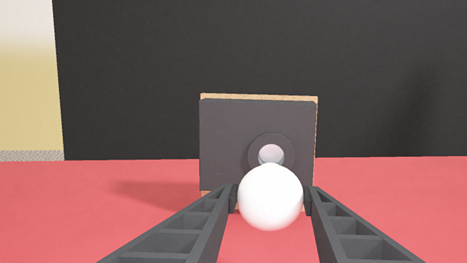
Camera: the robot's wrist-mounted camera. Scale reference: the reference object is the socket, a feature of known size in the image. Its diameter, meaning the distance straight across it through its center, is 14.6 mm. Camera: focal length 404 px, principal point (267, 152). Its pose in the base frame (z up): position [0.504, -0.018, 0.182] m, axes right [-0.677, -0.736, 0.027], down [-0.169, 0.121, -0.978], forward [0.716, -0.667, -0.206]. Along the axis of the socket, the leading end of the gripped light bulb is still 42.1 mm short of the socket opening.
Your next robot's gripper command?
It's lined up and straight, so guide it straight in.
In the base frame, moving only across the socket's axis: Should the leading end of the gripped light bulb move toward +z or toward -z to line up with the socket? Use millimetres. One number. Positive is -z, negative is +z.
0.1
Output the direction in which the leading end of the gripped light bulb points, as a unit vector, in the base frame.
[0.73, -0.69, 0.00]
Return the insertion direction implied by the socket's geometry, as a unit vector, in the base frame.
[0.72, -0.69, 0.00]
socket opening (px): (271, 157)
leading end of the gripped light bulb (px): (270, 176)
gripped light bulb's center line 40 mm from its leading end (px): (270, 206)
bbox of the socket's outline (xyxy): [258, 144, 284, 169]
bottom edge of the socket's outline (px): (271, 169)
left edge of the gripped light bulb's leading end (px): (256, 176)
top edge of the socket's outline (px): (271, 144)
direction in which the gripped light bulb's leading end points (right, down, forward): [0.01, -0.21, 0.98]
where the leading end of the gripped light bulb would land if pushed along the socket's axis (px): (271, 156)
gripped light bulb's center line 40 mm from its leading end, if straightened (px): (269, 206)
